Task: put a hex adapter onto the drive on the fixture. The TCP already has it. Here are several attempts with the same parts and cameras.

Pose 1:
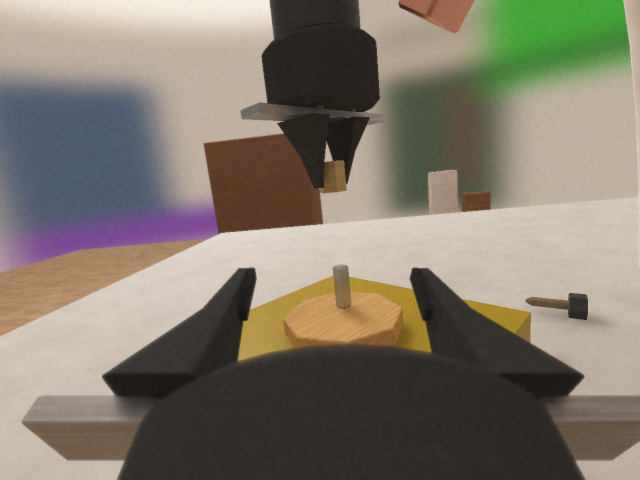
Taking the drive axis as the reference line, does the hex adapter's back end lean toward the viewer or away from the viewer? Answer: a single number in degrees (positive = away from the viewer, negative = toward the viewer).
0
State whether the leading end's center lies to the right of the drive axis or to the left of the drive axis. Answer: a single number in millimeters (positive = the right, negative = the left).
0.0
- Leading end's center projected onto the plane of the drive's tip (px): (340, 265)
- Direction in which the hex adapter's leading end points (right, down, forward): [0.10, 0.98, 0.19]

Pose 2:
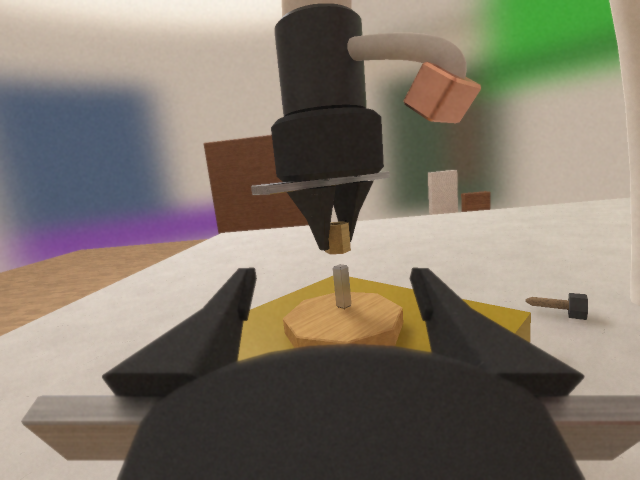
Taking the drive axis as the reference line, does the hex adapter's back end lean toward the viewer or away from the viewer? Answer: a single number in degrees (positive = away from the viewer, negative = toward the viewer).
0
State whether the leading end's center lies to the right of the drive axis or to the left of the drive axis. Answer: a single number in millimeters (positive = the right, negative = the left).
-0.8
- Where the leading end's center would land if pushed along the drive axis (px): (339, 265)
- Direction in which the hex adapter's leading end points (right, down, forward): [0.10, 0.98, 0.19]

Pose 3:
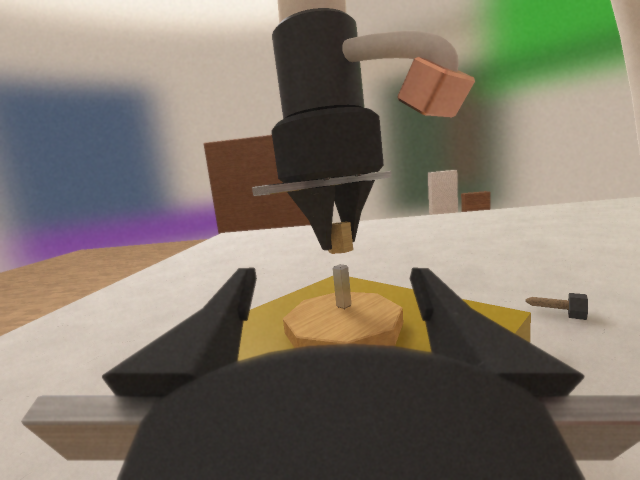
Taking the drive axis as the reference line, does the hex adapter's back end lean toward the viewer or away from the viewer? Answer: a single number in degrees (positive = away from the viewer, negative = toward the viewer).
4
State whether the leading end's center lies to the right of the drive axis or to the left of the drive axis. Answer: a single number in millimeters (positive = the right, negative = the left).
1.6
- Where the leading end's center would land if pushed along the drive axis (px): (342, 264)
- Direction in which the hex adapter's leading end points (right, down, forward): [0.13, 0.98, 0.12]

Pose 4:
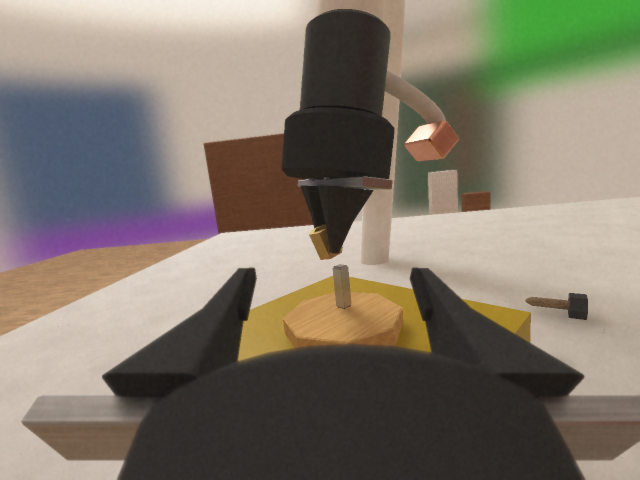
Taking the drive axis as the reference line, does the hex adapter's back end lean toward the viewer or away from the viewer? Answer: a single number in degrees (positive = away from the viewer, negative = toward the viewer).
-7
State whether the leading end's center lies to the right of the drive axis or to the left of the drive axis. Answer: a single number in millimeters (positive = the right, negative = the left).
-5.7
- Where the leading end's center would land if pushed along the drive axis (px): (333, 267)
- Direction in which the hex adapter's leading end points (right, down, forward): [0.39, 0.88, 0.28]

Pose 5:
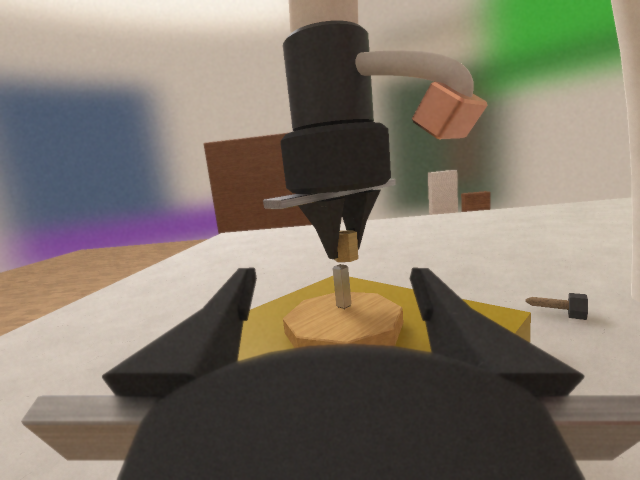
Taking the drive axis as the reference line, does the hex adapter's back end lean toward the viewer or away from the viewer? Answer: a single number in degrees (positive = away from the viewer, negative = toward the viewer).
1
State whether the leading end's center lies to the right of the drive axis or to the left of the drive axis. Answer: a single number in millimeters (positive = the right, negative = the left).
5.0
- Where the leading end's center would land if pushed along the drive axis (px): (346, 262)
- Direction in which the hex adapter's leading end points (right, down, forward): [0.08, 0.98, 0.18]
